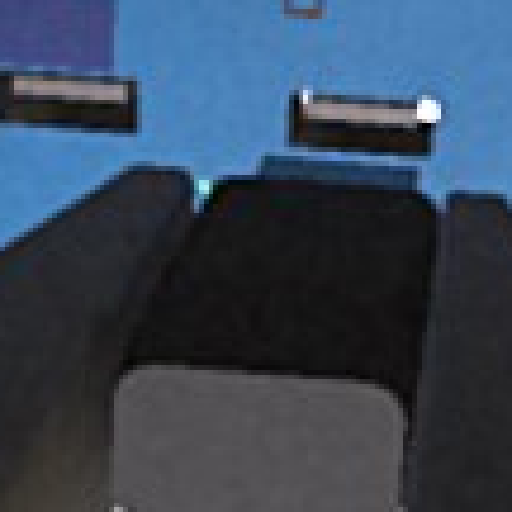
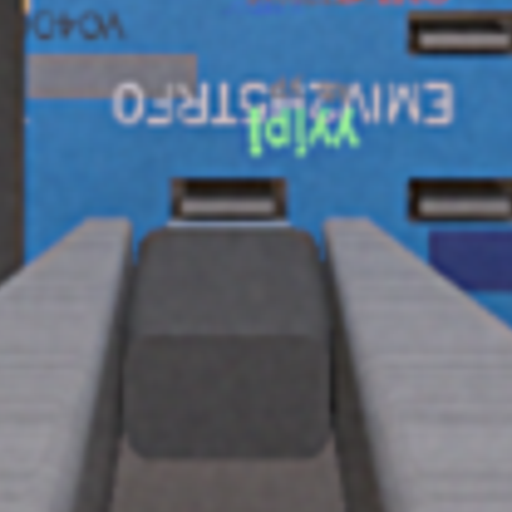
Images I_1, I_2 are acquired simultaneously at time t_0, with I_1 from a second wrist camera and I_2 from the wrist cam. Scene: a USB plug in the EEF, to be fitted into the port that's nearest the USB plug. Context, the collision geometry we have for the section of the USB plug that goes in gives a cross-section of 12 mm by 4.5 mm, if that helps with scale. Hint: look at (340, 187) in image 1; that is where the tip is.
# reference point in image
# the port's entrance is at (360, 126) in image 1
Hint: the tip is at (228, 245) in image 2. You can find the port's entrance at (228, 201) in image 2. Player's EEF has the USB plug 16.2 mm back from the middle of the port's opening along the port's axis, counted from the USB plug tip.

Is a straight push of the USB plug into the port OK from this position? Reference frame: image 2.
Yes. It's lined up and straight, so push it straight in.
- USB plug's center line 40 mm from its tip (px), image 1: (260, 446)
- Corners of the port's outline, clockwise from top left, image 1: (288, 91), (436, 103), (432, 160), (285, 148)
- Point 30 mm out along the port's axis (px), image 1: (318, 260)
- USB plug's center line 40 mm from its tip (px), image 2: (227, 392)
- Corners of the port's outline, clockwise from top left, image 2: (168, 176), (287, 176), (287, 225), (168, 225)
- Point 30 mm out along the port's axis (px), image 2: (228, 284)
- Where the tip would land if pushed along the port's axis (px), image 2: (228, 203)
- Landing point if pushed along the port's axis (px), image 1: (360, 123)
